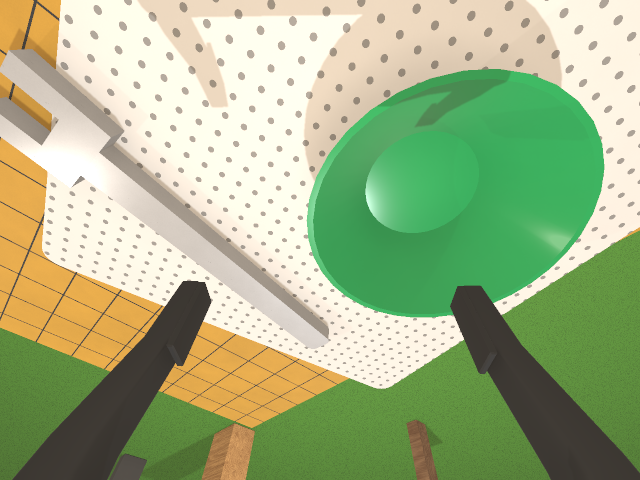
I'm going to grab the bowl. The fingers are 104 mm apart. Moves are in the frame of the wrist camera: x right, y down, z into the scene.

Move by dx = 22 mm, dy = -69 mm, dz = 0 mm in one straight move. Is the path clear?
Yes
